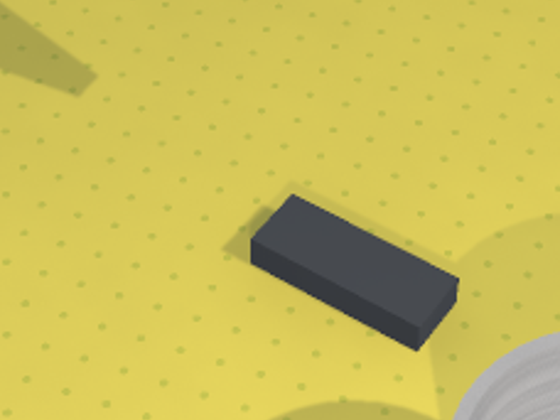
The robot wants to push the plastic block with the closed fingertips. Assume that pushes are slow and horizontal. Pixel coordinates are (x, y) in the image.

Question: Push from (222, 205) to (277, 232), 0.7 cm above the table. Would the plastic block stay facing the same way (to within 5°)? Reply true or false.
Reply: true
